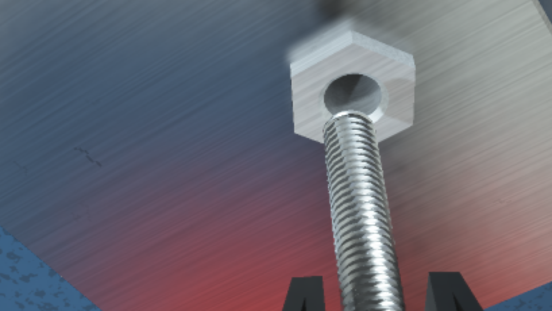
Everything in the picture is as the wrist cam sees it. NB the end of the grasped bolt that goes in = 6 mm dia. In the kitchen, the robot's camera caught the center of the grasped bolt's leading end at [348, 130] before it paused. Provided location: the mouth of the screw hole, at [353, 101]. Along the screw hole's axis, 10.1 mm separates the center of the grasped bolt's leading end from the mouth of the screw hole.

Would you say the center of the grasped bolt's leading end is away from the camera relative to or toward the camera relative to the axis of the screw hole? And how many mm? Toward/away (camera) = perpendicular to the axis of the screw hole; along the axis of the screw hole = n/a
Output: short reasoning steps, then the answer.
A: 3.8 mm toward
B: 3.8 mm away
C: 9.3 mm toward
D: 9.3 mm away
Tip at [348, 130], screw hole at [353, 101]
Gap along the axis ≈ 10.1 mm
Pushed straight in, it lands at [342, 77]
Its miss has a component of 25.7 px toward the camera
Scale that way ≈ 6.69 px/mm
Offset = 25.7 / 6.69 = 3.8 mm
So: A
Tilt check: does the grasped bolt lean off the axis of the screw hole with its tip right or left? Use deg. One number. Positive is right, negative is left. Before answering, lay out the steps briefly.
Tip at [348, 130]
20 mm back along its center line: [365, 255]
If it were straight, that would be at [364, 259]
The difference has a component of 1.5 px right
At about 10.34 px/mm, that's 1.5 / 10.34 = 0.1 mm
Its rear end leans asin(0.1 / 20) = 0° that way
So: 0
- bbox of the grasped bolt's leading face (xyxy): [323, 109, 374, 150]
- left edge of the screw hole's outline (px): [324, 105]
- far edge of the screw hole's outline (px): [356, 124]
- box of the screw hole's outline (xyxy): [324, 77, 382, 124]
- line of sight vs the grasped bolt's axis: 38°
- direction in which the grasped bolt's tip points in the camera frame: [0.00, -0.67, 0.74]
